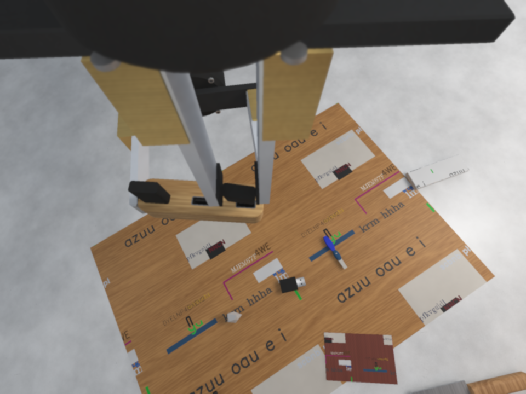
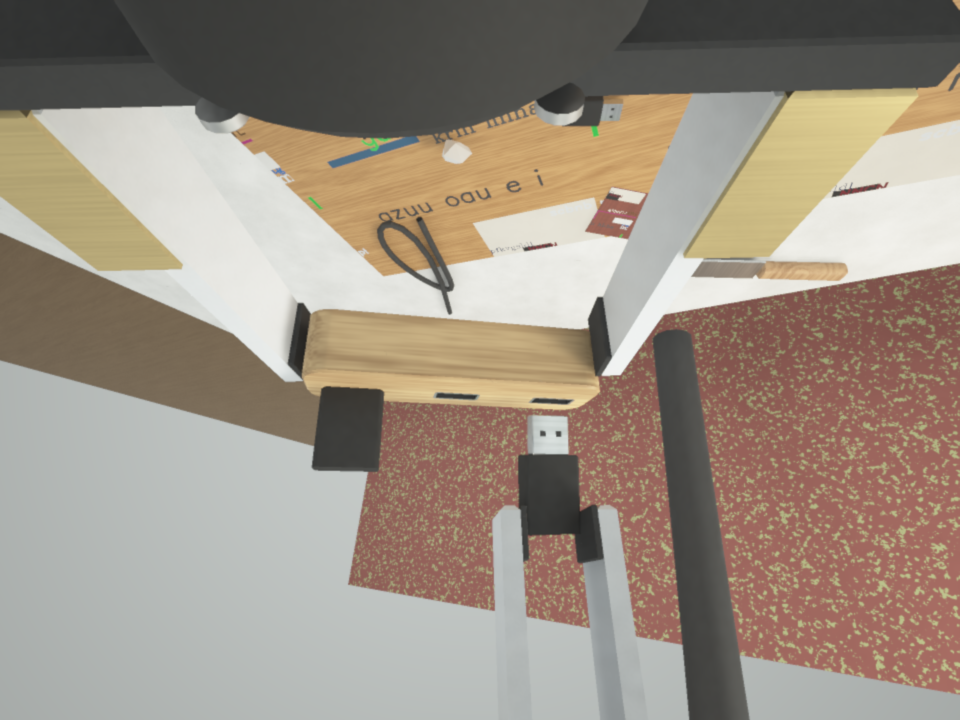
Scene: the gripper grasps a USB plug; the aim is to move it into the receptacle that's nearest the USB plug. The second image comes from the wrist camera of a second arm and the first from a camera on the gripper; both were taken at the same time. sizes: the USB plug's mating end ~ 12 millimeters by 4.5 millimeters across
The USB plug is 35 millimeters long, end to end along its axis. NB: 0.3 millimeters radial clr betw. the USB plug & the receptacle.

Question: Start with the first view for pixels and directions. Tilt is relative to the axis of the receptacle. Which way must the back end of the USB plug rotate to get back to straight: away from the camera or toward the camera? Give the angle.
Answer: Away from the camera, 10°

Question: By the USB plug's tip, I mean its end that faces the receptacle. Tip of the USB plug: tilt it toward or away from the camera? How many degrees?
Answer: Toward, 10°

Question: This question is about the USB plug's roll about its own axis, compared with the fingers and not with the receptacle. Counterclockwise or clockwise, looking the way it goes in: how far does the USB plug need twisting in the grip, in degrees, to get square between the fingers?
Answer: counterclockwise, 11 degrees

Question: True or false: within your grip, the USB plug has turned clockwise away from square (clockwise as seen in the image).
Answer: True

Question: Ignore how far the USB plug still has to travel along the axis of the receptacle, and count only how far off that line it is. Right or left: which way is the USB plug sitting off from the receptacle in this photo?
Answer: left

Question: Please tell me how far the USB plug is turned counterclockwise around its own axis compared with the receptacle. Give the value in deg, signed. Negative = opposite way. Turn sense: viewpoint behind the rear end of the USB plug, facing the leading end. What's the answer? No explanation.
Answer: -4

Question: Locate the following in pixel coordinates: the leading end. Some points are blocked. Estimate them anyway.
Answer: (242, 199)

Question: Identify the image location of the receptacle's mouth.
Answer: (245, 203)

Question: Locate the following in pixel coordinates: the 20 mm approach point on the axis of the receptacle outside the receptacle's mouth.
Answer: (244, 194)

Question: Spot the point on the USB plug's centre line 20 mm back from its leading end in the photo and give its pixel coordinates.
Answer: (240, 195)

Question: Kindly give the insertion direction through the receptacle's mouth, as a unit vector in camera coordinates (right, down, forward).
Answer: [-0.01, 0.32, 0.95]

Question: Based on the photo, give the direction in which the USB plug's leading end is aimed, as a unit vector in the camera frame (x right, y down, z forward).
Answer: [-0.01, 0.15, 0.99]

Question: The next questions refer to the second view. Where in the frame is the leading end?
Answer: (547, 416)

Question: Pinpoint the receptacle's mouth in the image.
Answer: (551, 401)

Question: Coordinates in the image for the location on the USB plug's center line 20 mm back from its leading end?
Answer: (548, 481)

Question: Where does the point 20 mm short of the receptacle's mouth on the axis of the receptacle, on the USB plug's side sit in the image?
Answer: (555, 463)

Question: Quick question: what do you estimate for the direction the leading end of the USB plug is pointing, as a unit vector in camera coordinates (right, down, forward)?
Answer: [0.01, -0.98, 0.21]

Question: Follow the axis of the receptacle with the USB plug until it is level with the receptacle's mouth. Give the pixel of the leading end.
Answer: (546, 400)

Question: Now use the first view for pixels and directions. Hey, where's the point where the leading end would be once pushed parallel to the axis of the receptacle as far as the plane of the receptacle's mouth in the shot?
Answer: (242, 202)

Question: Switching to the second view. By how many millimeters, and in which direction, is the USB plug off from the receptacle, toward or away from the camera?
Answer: 2 mm toward the camera
